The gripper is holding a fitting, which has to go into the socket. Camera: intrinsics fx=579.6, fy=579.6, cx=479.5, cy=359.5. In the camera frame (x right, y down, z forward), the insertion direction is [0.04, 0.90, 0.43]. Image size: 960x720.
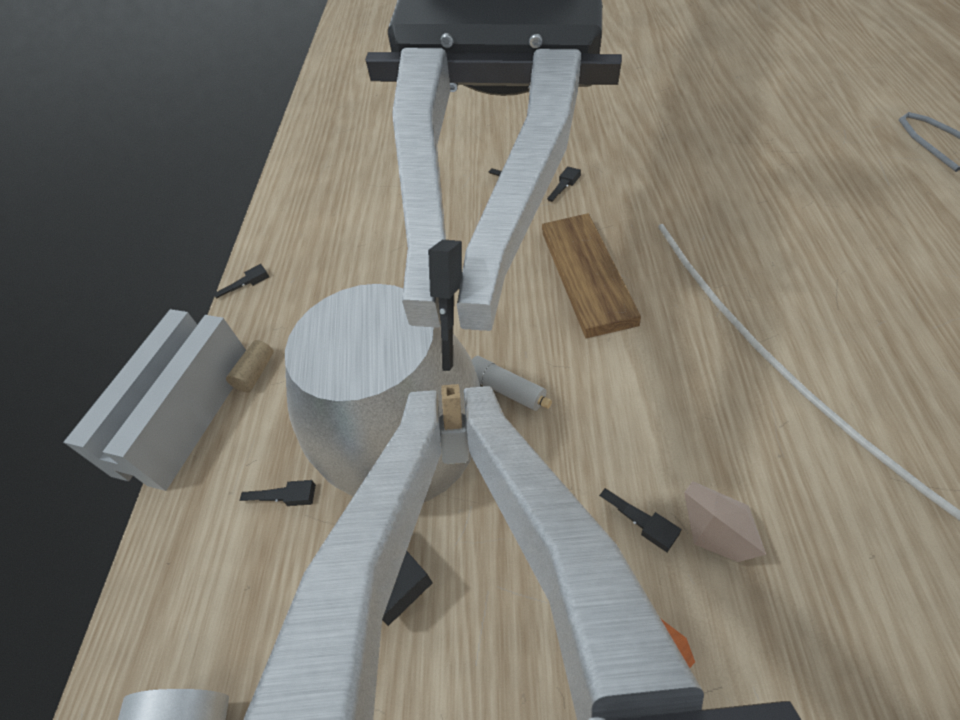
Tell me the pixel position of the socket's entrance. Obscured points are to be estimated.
(450, 391)
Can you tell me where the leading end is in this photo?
(448, 368)
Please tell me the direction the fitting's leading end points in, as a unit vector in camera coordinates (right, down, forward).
[0.00, 0.89, 0.45]
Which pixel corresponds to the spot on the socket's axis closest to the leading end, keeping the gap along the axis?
(448, 362)
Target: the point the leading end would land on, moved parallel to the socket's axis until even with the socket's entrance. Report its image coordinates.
(450, 397)
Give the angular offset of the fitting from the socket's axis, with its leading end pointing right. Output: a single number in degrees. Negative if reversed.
-2
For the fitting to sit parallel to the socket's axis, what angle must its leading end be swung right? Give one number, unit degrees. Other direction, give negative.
+2
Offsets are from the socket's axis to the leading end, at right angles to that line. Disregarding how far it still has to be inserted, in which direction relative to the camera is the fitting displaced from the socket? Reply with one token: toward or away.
toward
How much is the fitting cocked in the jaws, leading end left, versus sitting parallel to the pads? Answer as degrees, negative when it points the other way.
0
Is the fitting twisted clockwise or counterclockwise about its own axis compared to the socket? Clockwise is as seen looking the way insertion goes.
Clockwise
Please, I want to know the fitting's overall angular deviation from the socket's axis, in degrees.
3°
